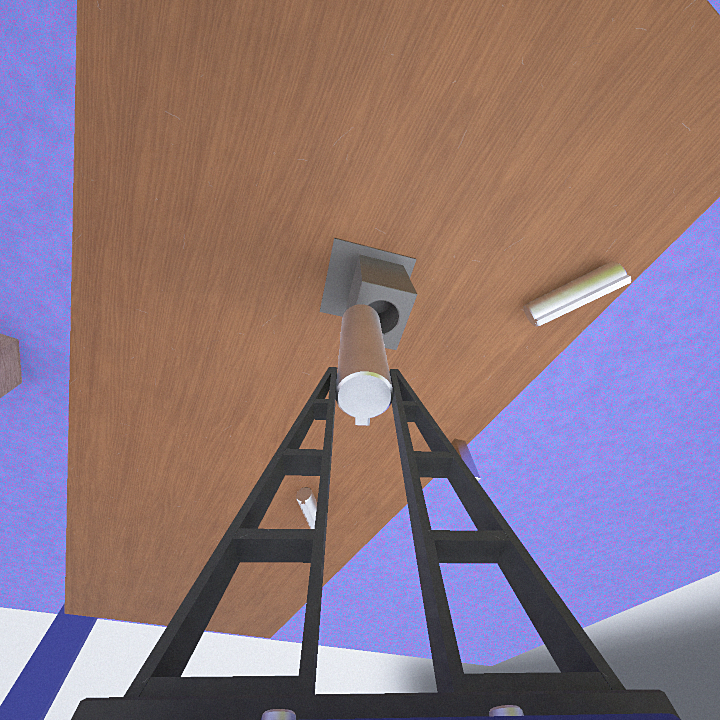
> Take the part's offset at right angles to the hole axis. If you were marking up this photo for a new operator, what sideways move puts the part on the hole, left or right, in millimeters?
Right, 15.2 mm
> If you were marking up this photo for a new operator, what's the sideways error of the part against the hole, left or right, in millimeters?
Left, 15.2 mm
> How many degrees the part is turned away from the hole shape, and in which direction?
11° counterclockwise
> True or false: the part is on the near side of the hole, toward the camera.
True
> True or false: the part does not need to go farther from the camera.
False
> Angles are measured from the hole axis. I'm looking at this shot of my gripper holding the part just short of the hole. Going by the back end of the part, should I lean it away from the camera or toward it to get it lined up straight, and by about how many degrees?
Away from the camera, 4°
